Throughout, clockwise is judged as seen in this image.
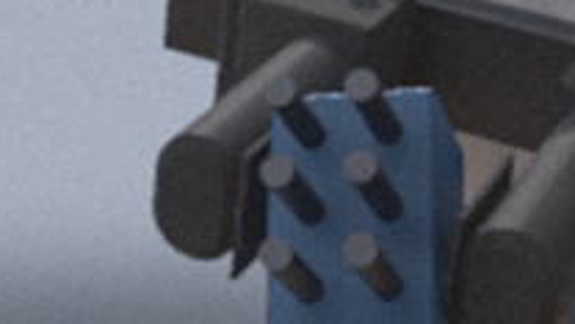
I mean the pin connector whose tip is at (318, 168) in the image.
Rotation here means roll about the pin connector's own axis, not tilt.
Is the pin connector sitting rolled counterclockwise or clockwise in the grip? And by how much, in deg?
20° counterclockwise
